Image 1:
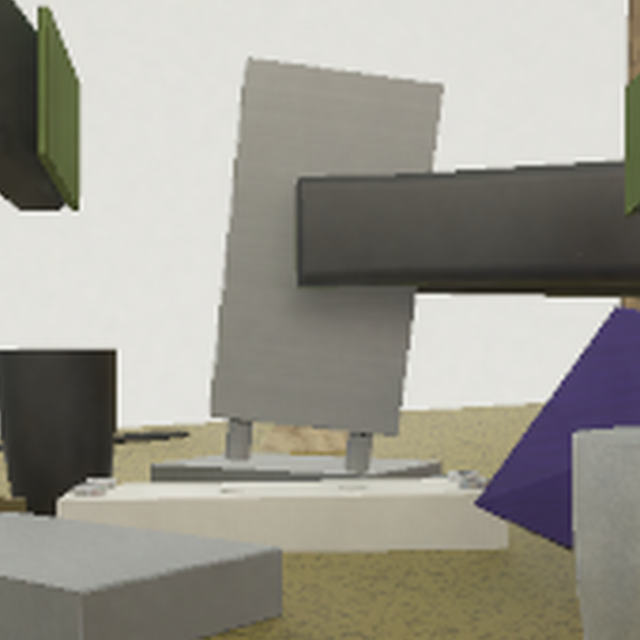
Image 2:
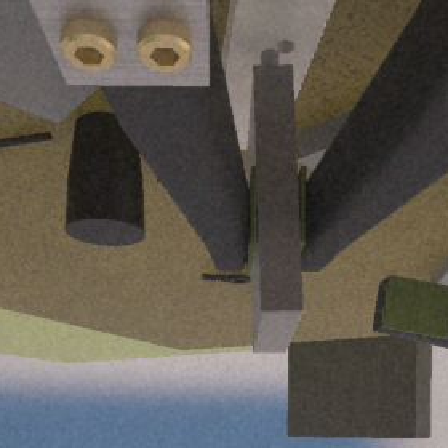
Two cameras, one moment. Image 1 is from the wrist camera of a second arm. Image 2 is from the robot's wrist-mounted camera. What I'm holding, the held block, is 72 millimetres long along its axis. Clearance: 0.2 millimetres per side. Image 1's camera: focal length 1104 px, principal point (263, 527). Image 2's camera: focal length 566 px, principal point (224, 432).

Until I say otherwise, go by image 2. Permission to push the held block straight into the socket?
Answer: No. Swing the held block's rear end 2.4 degrees to the left and 7.3 degrees further from the camera, pivoting on its tip. Turn it 6.2 degrees clockwise, as seen from its rear end. Shift the held block 2.8 mm to the right and 1.6 mm further from the camera. Then guide it straight in.

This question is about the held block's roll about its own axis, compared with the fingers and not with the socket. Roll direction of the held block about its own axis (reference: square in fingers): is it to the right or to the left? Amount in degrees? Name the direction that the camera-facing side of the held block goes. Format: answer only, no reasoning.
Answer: 0.1 degrees left
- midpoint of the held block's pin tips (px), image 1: (296, 466)
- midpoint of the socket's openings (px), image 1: (291, 489)
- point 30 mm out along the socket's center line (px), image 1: (289, 329)
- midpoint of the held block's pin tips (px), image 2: (266, 86)
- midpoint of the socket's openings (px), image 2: (276, 74)
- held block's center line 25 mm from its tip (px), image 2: (269, 170)
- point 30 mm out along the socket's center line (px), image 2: (275, 181)
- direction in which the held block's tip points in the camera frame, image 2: [-0.02, -0.99, 0.13]
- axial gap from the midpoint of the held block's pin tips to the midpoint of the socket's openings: 4.2 mm
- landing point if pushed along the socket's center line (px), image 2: (266, 71)
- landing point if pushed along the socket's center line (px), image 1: (297, 487)
